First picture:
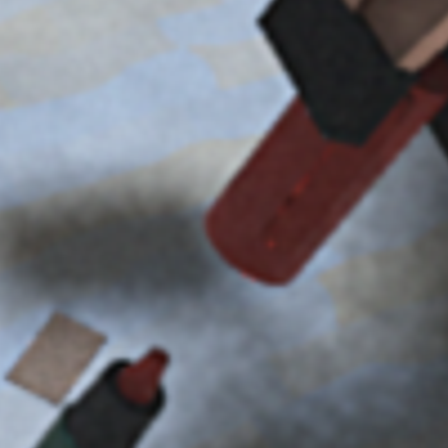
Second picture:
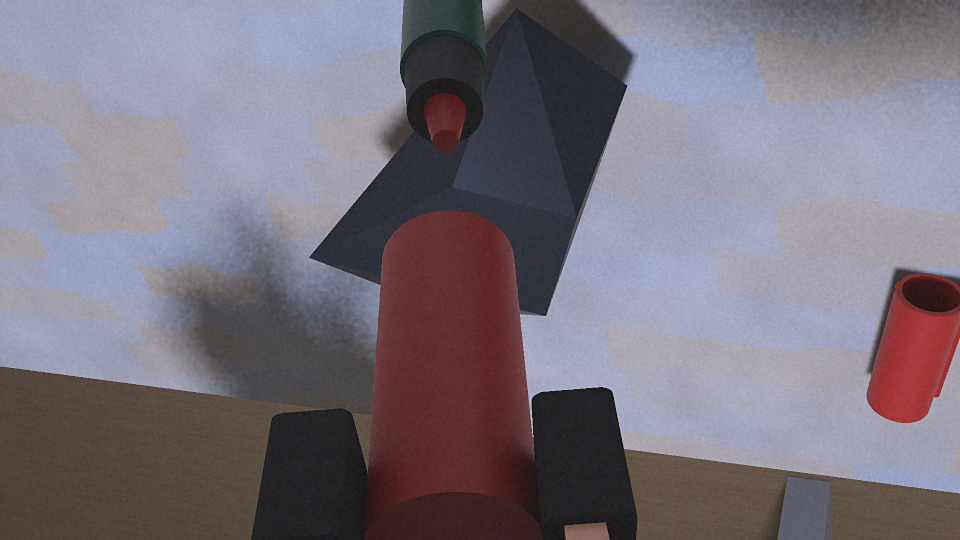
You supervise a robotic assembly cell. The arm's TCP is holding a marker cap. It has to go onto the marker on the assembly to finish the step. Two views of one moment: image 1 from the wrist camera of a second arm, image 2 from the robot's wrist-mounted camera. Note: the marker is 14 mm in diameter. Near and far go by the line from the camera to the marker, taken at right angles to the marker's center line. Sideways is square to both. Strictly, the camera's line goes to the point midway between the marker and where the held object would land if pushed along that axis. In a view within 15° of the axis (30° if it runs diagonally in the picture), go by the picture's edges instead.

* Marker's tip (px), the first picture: x=160, y=355
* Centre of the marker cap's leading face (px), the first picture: x=250, y=245
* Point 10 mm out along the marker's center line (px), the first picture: x=190, y=318
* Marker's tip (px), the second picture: x=445, y=141
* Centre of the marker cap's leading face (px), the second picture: x=448, y=261
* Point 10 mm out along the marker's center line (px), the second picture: x=446, y=178
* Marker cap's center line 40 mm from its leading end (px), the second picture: x=453, y=519
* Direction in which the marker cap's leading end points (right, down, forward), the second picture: [-0.04, -0.65, 0.76]
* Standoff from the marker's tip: 29 mm
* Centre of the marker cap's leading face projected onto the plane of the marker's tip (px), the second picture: x=445, y=142
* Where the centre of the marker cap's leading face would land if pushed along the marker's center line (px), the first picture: x=161, y=356
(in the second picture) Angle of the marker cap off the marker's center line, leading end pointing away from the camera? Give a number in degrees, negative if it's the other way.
0
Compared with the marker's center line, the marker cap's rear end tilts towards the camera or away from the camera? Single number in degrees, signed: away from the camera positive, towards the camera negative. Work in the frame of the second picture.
0
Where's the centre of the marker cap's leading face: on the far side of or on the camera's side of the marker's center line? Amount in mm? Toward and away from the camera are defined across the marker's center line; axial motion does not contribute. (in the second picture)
0 mm
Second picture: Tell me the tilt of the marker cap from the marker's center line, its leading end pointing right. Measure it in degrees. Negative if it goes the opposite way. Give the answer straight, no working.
0
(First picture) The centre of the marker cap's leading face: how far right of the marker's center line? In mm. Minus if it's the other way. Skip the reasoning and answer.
0
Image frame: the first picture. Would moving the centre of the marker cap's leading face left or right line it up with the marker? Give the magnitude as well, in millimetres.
0 mm
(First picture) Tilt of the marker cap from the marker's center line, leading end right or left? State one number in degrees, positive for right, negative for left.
0
